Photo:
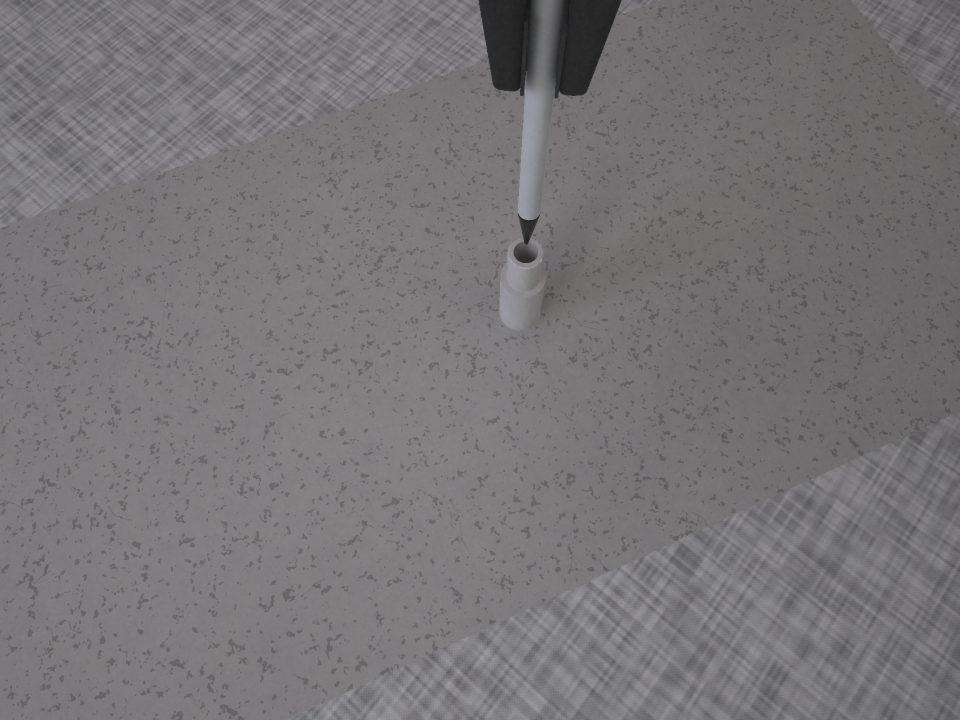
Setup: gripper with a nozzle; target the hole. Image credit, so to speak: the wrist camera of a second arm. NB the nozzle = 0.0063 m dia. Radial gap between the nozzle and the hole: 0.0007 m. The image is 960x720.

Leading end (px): (526, 242)
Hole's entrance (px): (525, 252)
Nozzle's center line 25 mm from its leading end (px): (530, 190)
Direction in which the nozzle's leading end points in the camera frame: [0.02, 0.38, 0.93]
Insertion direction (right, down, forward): [0.02, 0.34, 0.94]
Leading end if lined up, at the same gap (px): (526, 246)
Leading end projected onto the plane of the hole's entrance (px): (525, 248)
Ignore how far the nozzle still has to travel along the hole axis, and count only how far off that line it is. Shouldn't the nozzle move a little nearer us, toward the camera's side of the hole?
Yes
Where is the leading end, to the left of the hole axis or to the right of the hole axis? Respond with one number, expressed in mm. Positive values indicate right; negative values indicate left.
-0.1
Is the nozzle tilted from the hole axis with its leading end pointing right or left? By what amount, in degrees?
0°
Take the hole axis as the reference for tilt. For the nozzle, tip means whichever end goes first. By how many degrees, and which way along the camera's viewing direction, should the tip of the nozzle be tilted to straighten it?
3° away from the camera
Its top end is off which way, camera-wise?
Away from the camera.
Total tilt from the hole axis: 3°
